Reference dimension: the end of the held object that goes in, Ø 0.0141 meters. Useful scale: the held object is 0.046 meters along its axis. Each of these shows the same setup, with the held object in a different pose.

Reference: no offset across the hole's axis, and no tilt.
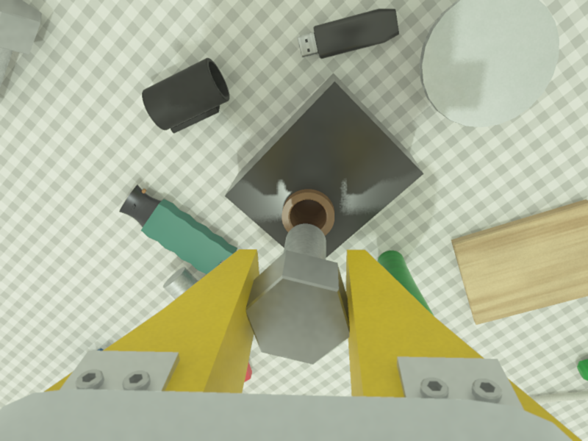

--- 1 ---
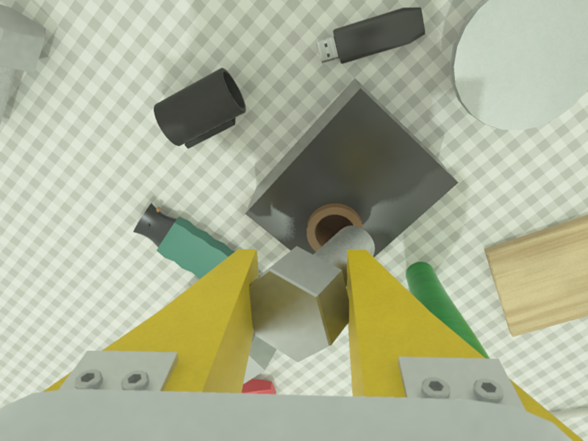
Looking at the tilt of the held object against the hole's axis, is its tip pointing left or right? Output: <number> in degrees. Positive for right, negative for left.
27
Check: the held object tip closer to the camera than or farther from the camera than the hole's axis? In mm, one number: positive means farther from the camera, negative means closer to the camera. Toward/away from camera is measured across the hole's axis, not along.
-1.0
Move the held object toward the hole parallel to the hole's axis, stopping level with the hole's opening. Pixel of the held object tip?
(353, 229)
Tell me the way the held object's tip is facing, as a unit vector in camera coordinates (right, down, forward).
[0.52, -0.37, 0.77]

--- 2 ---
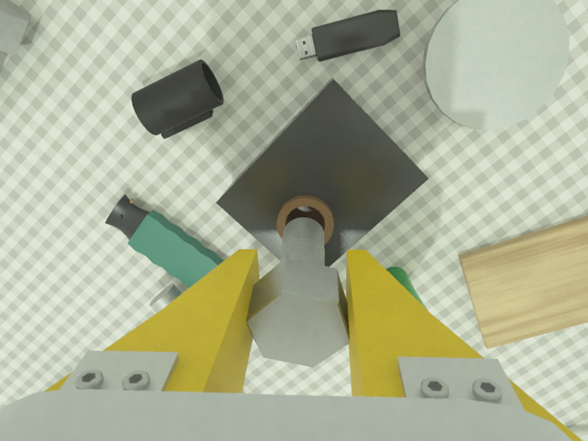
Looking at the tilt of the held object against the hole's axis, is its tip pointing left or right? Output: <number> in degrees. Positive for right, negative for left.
-3
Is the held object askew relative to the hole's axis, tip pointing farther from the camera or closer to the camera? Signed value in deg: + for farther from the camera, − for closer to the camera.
-12
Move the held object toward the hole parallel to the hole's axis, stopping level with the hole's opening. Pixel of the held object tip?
(304, 225)
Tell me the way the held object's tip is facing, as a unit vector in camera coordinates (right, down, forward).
[0.05, -0.52, 0.85]

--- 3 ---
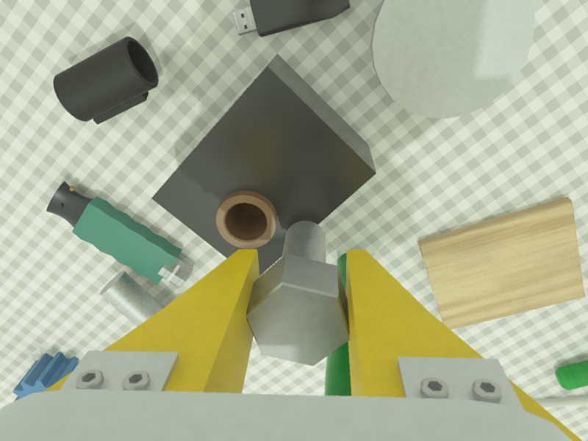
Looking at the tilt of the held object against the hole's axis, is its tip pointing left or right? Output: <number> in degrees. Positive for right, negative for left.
0
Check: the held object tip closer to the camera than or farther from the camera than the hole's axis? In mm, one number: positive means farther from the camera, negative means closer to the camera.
1.3
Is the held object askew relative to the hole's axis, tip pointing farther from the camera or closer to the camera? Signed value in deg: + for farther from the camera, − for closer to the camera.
0
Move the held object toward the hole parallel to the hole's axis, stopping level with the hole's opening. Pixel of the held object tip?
(305, 238)
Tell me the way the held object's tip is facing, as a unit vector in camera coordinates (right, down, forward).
[0.06, -0.46, 0.89]

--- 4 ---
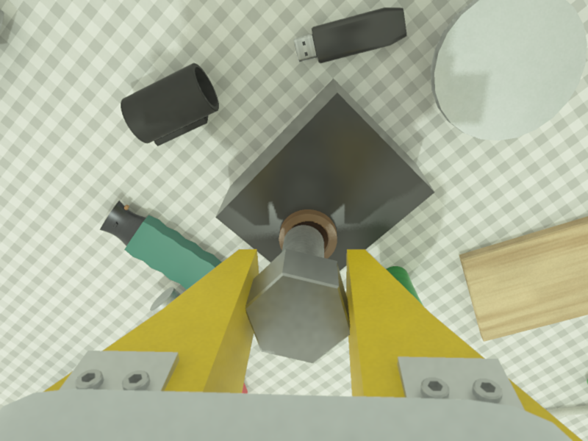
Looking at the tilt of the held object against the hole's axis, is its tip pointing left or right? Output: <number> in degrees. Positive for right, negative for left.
1
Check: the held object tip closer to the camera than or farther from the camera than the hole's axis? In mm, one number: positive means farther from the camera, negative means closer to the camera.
-0.8
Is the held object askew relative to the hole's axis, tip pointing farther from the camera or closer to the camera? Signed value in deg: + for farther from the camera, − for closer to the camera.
4
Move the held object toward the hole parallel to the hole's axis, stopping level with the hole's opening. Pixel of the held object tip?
(303, 238)
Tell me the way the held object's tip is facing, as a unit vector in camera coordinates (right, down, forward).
[0.05, -0.38, 0.92]

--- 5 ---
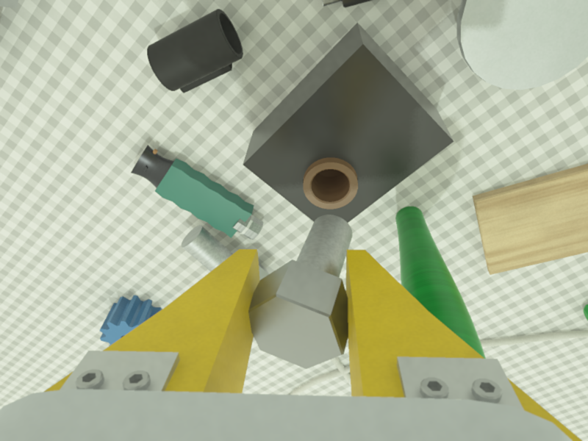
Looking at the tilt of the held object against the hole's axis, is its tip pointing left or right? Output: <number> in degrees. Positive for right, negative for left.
14
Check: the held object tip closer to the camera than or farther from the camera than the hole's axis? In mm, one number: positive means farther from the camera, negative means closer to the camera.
3.2
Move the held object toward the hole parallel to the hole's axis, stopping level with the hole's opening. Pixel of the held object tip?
(331, 193)
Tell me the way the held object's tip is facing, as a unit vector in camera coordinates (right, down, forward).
[0.30, -0.57, 0.77]
